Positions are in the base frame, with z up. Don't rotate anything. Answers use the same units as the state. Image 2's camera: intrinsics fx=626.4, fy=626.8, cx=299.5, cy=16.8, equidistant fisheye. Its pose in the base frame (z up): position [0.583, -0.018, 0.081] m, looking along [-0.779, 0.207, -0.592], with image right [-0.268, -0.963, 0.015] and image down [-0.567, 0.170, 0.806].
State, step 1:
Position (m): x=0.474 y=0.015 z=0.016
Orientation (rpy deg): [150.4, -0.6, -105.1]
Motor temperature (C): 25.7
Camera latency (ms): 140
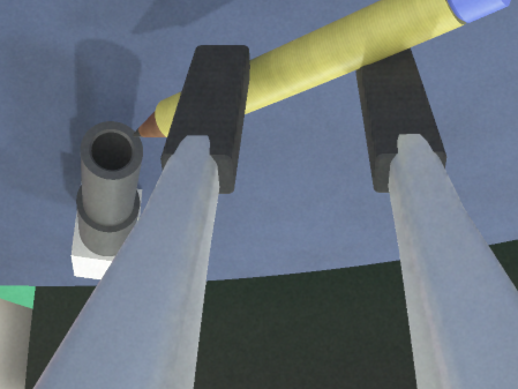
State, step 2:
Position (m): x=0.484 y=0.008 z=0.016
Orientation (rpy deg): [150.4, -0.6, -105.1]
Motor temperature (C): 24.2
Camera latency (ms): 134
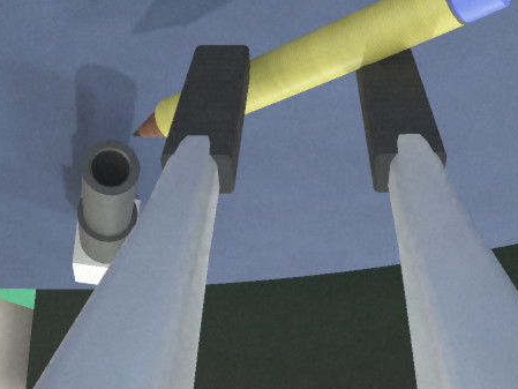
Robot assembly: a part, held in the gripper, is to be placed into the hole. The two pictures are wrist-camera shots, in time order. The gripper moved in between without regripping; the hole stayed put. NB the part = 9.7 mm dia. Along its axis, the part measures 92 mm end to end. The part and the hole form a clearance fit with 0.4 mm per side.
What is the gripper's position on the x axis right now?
0.484 m
